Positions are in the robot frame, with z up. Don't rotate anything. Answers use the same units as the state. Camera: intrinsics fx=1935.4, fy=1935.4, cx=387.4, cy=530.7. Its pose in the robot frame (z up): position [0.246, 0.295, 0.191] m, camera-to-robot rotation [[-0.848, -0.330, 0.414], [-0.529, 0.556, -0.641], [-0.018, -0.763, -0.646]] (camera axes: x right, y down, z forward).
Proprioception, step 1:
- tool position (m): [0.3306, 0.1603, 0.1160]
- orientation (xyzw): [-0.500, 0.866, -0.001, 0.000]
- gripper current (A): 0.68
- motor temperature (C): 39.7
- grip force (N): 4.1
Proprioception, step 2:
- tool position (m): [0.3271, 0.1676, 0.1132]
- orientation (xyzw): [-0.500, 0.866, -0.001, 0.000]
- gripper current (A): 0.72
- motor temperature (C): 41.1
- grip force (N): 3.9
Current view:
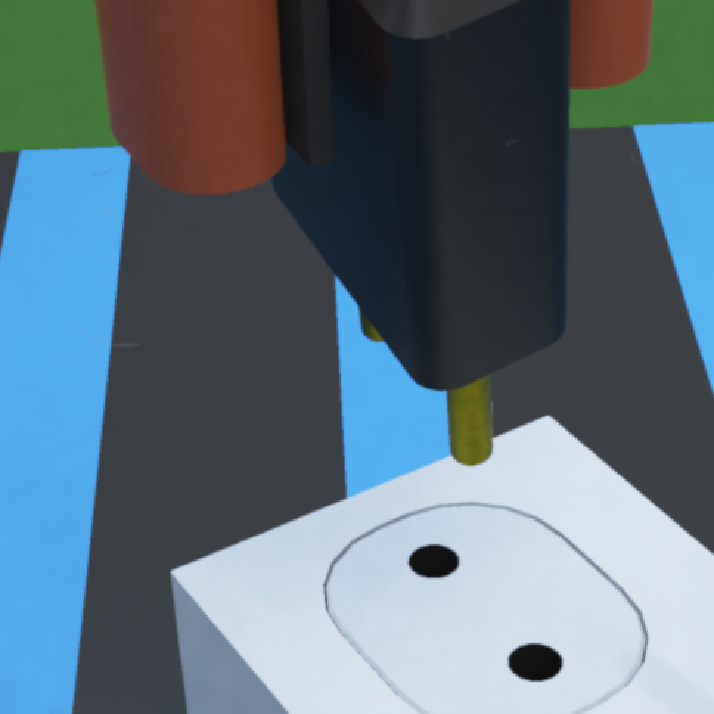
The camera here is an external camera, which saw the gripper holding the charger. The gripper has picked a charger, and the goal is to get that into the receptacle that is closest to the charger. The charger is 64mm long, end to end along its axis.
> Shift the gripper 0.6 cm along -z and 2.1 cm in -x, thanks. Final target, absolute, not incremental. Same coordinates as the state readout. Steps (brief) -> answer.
Now at [0.3271, 0.1676, 0.1132]
Move by [-0.0210, 0.0000, -0.0060]
x: 0.3271 - 0.0210 = 0.3061
y: 0.1676 + 0.0000 = 0.1676
z: 0.1132 - 0.0060 = 0.1072
=> [0.3061, 0.1676, 0.1072]
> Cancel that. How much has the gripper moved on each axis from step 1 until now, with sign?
[-0.0035, 0.0073, -0.0028]
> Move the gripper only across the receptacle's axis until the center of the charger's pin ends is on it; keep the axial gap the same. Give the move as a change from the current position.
[-0.0105, 0.0058, 0.0000]
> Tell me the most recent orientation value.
[-0.500, 0.866, -0.001, 0.000]
